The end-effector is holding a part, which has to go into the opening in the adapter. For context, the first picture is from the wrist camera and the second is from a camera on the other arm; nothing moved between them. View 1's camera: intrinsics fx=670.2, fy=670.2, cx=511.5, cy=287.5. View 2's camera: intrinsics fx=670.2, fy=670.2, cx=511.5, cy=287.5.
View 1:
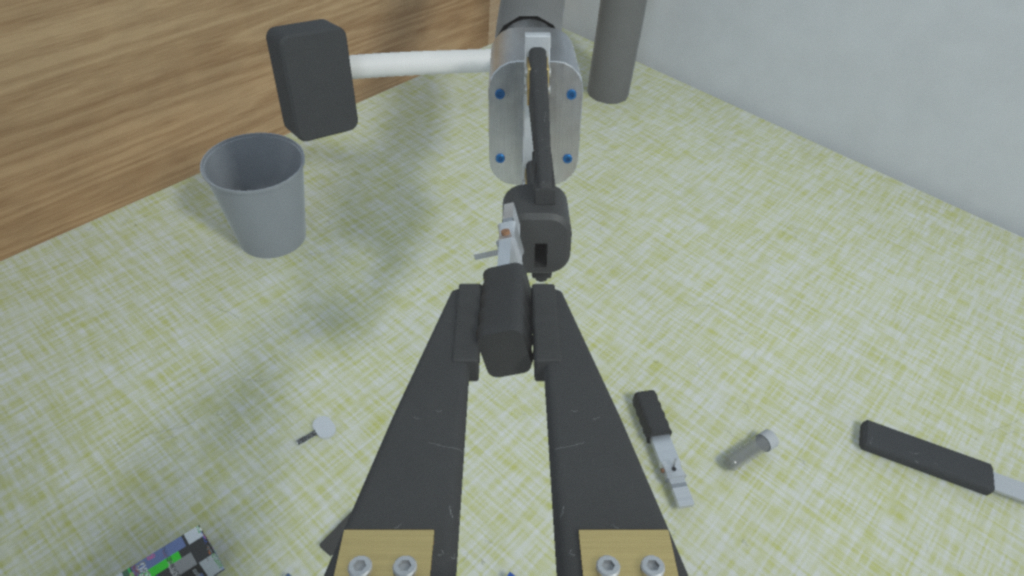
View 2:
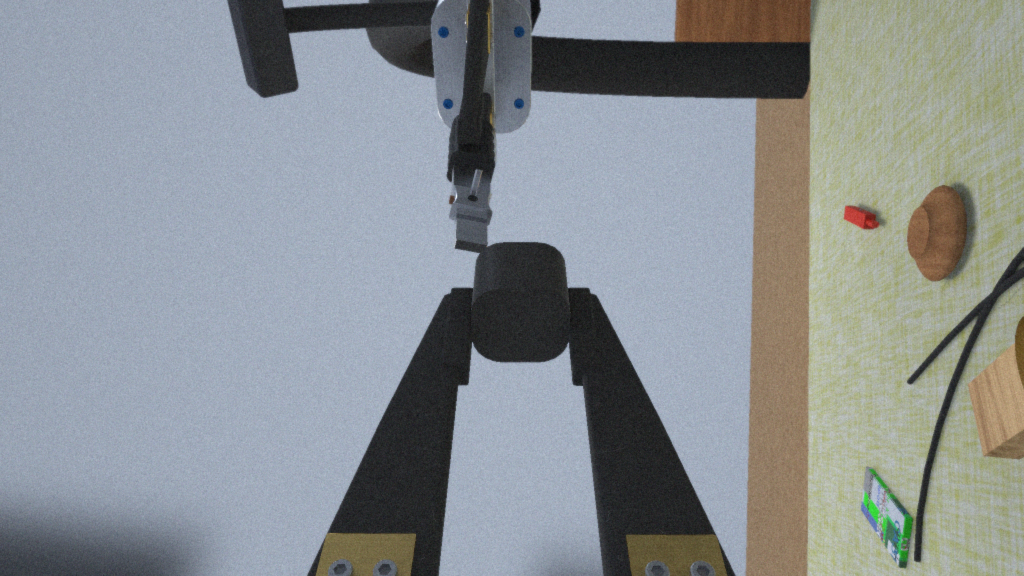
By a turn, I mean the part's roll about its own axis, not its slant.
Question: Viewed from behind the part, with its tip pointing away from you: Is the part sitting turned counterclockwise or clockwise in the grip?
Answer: Counterclockwise
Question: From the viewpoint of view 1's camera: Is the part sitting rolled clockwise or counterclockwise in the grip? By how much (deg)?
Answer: 15 degrees counterclockwise
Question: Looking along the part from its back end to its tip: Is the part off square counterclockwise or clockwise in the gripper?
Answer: Counterclockwise
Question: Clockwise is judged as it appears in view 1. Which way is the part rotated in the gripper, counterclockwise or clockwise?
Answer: Counterclockwise
